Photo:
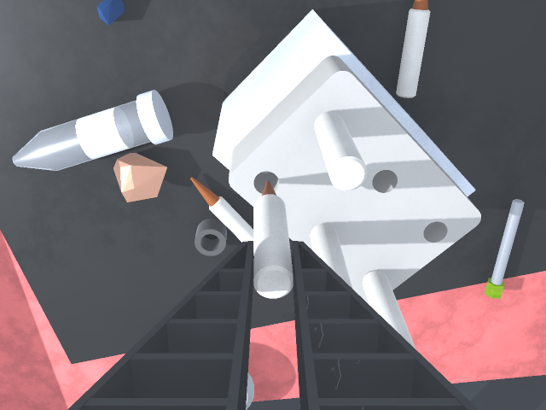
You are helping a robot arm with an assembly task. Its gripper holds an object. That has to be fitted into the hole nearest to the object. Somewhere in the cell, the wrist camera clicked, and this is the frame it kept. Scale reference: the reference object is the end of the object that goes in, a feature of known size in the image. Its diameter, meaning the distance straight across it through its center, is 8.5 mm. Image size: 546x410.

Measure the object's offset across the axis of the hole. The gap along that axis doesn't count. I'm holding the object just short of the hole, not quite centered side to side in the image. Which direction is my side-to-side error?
Rightward.

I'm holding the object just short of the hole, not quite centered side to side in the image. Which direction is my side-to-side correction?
Leftward.

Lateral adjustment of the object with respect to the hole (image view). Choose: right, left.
Left
